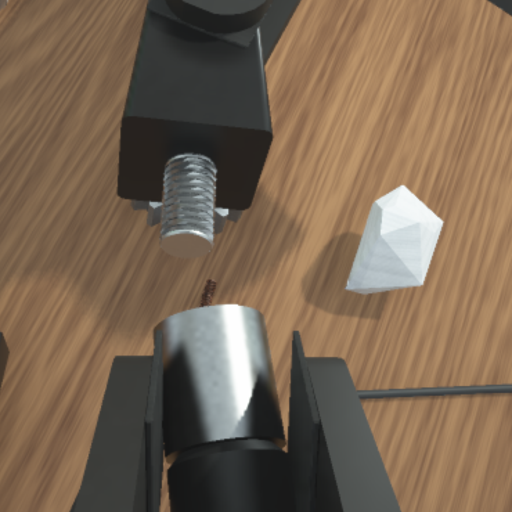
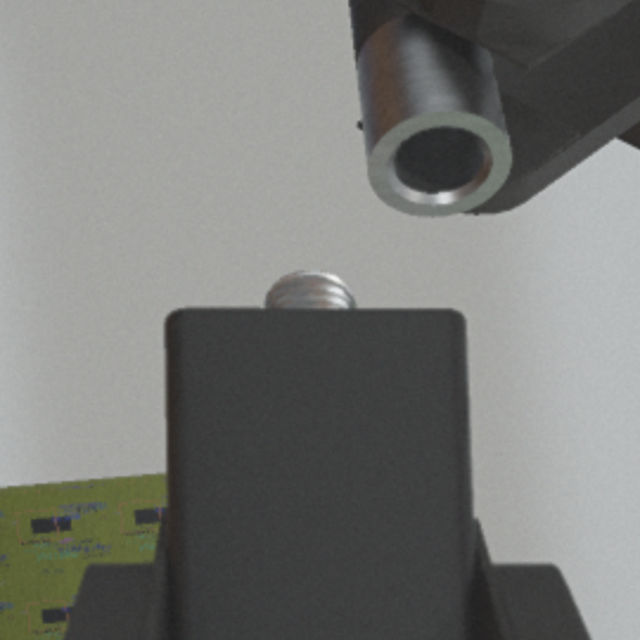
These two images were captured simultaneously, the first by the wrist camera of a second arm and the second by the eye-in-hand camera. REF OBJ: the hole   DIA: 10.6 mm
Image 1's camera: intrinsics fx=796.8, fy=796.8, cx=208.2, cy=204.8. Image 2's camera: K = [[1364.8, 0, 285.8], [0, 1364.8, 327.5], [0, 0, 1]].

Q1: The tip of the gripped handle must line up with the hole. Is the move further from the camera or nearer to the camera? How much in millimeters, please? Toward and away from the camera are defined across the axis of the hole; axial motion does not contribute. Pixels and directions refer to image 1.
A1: 16.0 mm nearer
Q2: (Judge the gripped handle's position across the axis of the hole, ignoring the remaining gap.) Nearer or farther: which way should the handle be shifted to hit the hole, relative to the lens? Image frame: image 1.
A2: Nearer
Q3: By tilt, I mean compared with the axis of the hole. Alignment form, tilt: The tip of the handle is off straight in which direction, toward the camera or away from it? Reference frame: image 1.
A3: The tip is off straight by 4° toward the camera.
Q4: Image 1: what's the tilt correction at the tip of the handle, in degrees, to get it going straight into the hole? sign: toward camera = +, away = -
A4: -4°
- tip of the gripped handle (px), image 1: (186, 246)
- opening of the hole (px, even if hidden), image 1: (208, 327)
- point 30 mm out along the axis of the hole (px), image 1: (185, 156)
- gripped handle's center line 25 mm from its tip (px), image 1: (192, 134)
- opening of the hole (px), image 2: (439, 166)
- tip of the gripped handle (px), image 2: (310, 304)
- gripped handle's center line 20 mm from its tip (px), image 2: (313, 439)
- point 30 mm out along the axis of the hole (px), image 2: (472, 369)
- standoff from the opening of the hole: 21.5 mm
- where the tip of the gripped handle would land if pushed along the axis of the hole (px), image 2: (300, 163)
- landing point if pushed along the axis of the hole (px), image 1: (201, 362)
